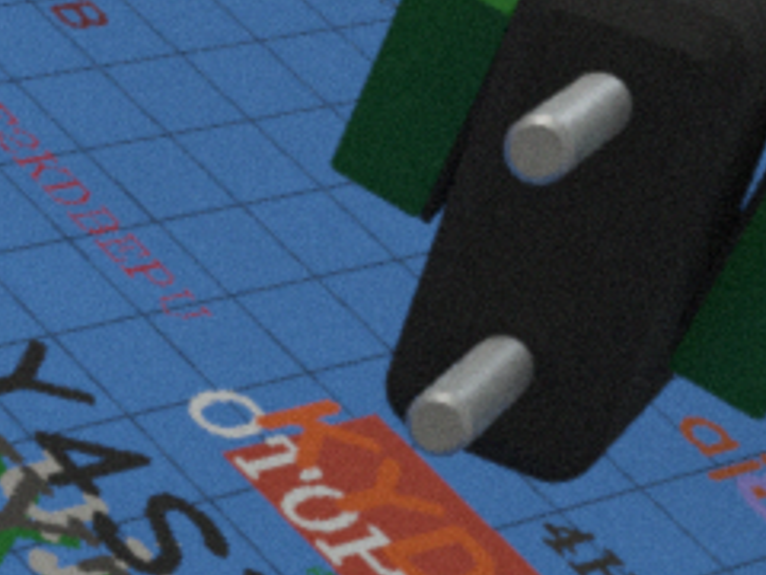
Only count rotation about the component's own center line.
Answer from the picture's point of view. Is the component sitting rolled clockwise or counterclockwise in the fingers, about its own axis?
counterclockwise

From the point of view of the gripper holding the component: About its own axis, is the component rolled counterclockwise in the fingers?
no

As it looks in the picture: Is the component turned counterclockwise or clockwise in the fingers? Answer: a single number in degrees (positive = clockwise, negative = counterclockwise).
-10
